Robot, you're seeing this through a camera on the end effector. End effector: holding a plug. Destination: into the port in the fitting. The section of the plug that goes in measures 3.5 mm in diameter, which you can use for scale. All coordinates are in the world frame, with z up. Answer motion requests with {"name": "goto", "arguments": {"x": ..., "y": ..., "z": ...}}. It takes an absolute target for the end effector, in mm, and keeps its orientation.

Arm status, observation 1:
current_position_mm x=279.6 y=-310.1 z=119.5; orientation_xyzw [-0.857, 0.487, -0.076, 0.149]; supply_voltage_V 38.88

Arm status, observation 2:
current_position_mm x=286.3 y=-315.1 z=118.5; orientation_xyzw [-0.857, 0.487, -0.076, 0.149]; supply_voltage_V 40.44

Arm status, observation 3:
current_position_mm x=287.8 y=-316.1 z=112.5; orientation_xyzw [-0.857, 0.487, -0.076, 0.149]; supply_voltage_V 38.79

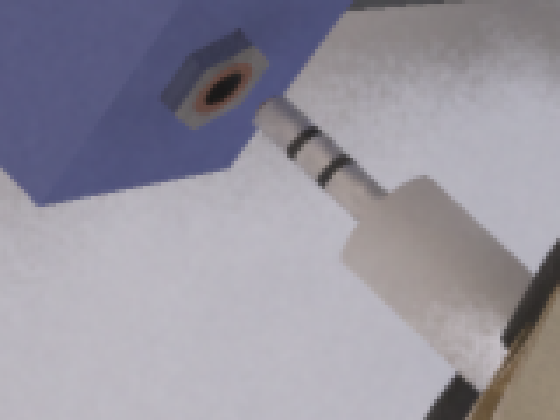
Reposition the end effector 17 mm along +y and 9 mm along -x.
{"name": "goto", "arguments": {"x": 278.8, "y": -299.1, "z": 112.5}}
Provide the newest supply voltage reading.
38.79 V
